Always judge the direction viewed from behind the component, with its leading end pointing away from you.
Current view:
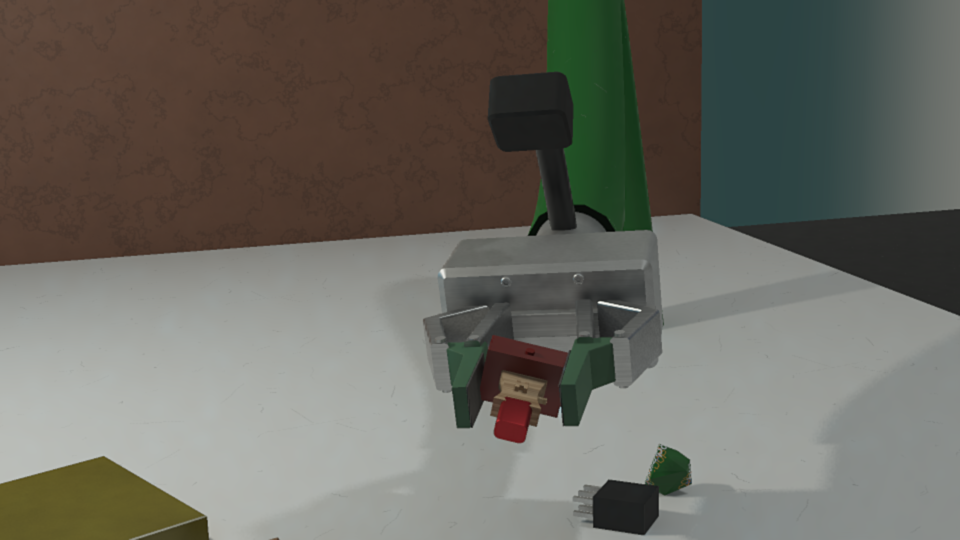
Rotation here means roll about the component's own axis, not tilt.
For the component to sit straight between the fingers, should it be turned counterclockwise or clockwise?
Clockwise
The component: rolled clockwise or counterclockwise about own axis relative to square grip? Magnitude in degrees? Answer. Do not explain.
17° counterclockwise
